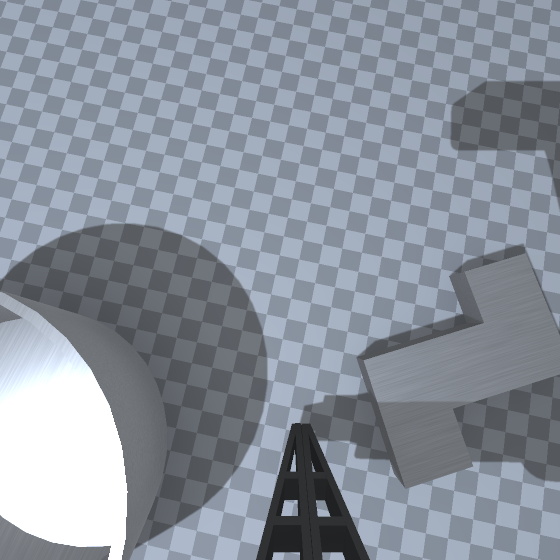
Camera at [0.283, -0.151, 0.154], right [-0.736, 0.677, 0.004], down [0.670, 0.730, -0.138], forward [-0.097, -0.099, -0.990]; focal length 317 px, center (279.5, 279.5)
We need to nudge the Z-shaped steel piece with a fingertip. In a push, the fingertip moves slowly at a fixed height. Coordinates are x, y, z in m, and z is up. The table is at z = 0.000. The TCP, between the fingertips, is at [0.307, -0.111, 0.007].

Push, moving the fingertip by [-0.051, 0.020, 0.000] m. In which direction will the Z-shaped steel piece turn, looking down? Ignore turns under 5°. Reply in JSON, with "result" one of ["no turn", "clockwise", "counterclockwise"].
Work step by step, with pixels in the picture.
The push goes from [300, 430] to [414, 382].
In the picture, it goes mostly right.
The center of mass is at [460, 363].
The push's line passes through the center of mass.
Pushing right, through the center of mass, slides it with almost no turn.
Answer: {"result": "no turn"}
